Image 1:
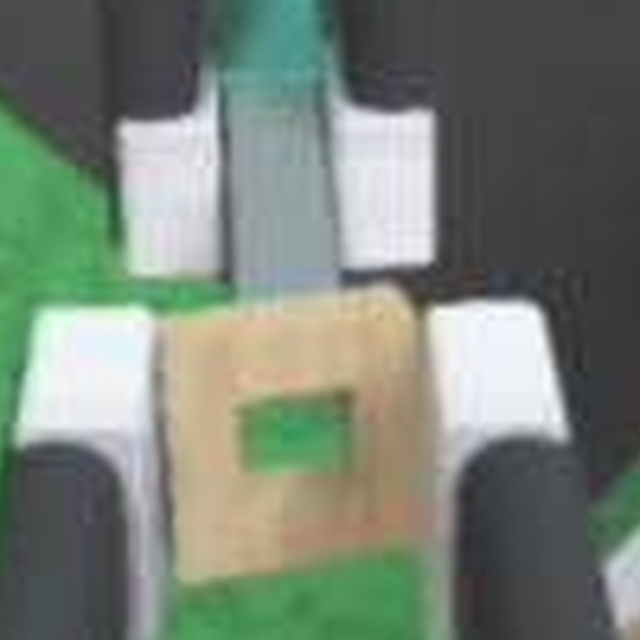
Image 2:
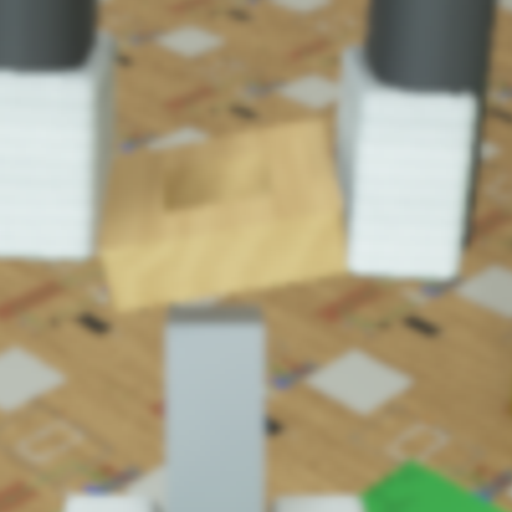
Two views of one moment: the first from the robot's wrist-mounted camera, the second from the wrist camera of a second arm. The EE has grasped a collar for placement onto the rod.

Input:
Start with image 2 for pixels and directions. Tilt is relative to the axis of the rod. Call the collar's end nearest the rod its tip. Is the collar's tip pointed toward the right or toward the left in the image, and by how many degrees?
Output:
Toward the right, 10°

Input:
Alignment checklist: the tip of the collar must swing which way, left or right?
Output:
left

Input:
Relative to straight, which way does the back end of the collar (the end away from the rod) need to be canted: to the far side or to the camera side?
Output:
Far side

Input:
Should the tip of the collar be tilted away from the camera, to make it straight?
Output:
No

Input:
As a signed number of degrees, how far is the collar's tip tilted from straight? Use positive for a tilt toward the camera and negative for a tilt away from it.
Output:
-16°

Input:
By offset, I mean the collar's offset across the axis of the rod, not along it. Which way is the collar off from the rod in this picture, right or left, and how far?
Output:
Right, 1.5 mm
